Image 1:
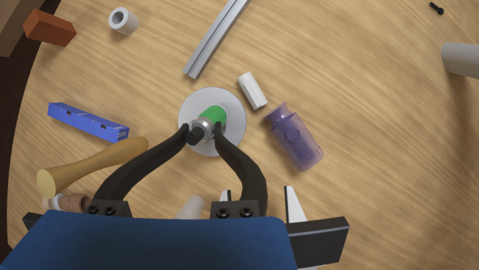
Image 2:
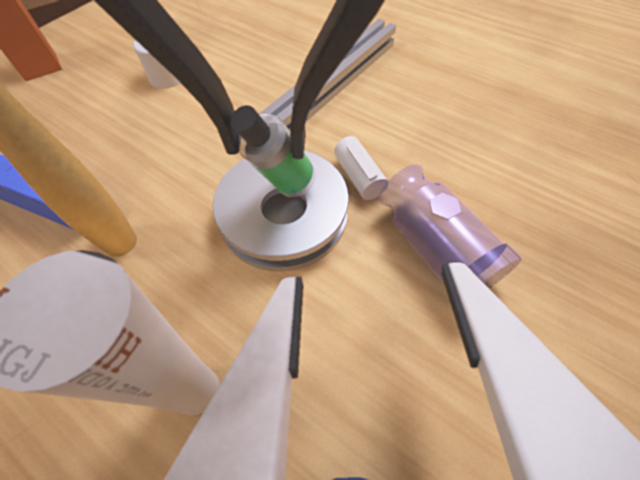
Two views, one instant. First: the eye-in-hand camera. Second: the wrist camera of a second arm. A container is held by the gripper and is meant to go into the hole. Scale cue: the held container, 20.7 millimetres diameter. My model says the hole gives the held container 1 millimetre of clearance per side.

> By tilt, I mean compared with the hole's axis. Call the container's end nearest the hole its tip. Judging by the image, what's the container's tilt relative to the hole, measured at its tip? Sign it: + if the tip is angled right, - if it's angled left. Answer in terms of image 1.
14.6°

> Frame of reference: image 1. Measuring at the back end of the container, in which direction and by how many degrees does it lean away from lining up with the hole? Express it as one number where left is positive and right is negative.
+14.6°

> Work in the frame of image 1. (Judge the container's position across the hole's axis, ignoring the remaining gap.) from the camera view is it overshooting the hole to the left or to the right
to the right

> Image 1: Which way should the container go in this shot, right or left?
It should go left.

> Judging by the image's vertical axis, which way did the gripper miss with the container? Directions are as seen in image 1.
Up

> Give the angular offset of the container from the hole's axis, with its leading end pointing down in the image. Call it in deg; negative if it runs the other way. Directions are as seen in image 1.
-17.5
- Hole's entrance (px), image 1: [213, 127]
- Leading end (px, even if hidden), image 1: [218, 113]
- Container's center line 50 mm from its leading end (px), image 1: [193, 137]
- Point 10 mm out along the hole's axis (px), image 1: [212, 128]
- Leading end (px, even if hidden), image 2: [297, 178]
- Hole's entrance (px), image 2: [284, 205]
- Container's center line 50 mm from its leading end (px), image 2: [248, 123]
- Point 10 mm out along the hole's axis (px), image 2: [281, 191]
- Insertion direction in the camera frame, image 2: [0.01, 0.52, 0.85]
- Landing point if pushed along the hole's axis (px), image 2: [297, 185]
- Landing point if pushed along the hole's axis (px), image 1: [219, 113]

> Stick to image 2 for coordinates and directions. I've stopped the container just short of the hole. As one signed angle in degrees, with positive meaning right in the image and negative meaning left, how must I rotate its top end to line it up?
18.4°

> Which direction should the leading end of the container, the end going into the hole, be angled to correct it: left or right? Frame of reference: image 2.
left

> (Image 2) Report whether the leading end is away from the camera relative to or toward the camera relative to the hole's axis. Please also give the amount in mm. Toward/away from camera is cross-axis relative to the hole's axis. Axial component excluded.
Away, 11.2 mm

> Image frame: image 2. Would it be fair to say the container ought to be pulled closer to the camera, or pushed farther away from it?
pulled
